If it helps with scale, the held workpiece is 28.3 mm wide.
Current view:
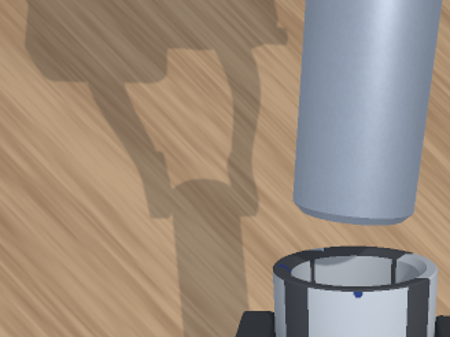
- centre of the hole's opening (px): (355, 265)
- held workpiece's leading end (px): (352, 213)
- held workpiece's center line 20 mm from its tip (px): (361, 124)
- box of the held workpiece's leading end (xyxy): [301, 203, 404, 225]
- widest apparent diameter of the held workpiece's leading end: 103 px
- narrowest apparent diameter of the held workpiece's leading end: 20 px
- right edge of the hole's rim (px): (419, 265)
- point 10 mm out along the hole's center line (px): (355, 224)
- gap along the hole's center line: 13.0 mm
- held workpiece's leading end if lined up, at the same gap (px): (355, 212)
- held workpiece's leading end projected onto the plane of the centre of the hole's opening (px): (352, 267)
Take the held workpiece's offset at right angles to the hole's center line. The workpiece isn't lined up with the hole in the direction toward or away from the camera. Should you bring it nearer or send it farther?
Farther
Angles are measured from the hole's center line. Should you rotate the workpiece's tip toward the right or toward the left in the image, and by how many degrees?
Toward the right, 5°
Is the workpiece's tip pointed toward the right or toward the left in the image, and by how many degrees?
Toward the left, 5°
